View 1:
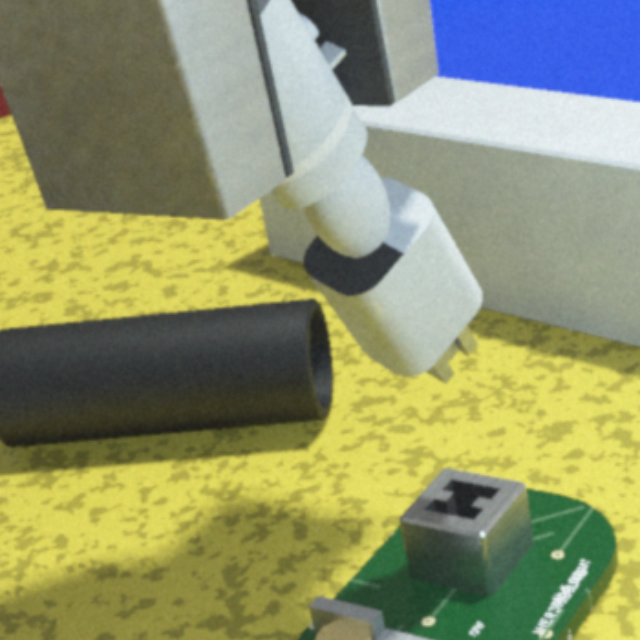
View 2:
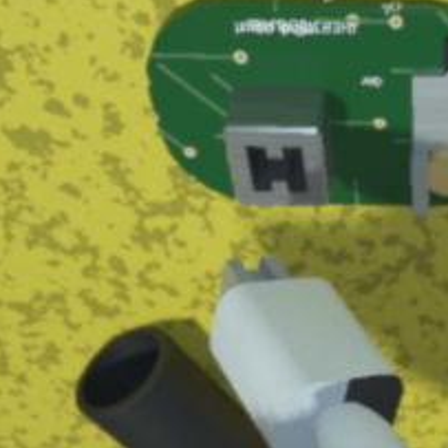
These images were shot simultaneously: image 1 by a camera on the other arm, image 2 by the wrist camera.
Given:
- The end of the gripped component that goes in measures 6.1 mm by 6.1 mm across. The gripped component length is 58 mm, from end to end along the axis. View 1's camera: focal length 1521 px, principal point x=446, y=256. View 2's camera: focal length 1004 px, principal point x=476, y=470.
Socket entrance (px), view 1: x=462, y=499
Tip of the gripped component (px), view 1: x=444, y=354
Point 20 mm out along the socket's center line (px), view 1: x=439, y=353
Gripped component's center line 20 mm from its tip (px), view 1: x=382, y=258
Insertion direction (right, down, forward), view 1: [0.14, 0.90, 0.41]
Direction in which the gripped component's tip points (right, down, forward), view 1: [0.33, 0.56, 0.76]
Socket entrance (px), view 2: x=277, y=170
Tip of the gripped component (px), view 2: x=245, y=279
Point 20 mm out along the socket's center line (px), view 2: x=257, y=283
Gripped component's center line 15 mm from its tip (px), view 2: x=301, y=361
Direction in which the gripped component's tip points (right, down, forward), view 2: [-0.51, -0.68, 0.52]
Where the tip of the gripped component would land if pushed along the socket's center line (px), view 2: x=265, y=172
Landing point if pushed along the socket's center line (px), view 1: x=465, y=491

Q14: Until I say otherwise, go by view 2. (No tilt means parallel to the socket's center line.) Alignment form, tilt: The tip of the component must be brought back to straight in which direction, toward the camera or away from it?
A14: The tip must be brought back 12° toward the camera.

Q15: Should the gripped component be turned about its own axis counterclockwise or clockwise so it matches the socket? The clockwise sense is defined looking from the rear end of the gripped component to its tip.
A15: Counterclockwise

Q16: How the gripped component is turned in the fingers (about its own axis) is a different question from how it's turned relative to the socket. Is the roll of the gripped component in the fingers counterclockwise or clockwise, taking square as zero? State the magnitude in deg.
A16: 19 degrees clockwise

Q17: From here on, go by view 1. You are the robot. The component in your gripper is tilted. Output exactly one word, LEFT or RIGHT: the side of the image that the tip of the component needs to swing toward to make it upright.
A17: LEFT
